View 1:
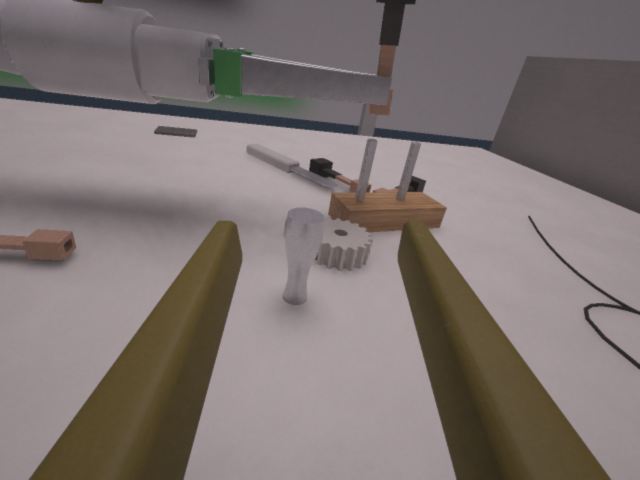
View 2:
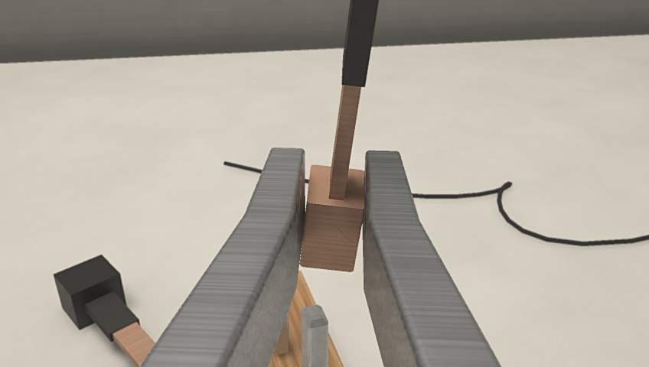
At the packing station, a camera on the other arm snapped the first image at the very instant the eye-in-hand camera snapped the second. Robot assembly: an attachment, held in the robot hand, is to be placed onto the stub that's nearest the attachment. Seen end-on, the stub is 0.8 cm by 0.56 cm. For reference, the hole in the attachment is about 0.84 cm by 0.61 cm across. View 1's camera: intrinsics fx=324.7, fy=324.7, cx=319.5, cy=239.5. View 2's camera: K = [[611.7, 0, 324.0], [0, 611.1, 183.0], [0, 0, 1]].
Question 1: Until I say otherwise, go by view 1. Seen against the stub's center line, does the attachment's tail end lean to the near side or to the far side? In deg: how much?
7° to the near side

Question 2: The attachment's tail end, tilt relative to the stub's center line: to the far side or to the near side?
Near side

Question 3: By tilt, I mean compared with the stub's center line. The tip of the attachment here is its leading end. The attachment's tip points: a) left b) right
b

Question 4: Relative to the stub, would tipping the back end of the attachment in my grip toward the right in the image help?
Yes

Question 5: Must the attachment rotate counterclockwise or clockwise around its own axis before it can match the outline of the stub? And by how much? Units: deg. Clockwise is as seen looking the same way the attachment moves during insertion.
19° counterclockwise

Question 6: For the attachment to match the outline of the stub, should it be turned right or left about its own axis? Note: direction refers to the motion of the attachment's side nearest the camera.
Right

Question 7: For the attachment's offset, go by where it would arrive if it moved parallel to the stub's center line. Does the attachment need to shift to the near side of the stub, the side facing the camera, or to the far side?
far

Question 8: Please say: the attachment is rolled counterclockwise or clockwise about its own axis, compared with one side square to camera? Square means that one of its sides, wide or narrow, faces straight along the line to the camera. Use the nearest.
Counterclockwise

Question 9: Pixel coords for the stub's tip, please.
(372,139)

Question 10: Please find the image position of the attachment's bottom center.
(378,113)

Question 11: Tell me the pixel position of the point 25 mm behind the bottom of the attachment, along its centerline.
(383,78)

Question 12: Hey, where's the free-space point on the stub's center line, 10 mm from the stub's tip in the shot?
(375,126)

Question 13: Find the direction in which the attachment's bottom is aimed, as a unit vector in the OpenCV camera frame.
[-0.05, 0.81, 0.58]

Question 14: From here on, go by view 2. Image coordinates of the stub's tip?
(314,312)

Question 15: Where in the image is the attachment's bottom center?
(327,249)

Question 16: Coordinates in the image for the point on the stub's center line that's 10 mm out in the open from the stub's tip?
(314,281)

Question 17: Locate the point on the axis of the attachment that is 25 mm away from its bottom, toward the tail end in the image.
(340,161)

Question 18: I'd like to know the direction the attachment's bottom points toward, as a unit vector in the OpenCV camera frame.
[-0.11, 0.81, 0.58]

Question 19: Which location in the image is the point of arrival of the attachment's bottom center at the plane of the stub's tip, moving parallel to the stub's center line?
(327,315)

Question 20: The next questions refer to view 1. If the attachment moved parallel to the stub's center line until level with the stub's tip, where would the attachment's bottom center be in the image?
(372,139)

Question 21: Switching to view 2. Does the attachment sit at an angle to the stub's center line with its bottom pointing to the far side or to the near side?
Far side

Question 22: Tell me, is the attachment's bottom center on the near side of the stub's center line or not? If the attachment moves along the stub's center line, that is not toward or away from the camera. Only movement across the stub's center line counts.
Yes
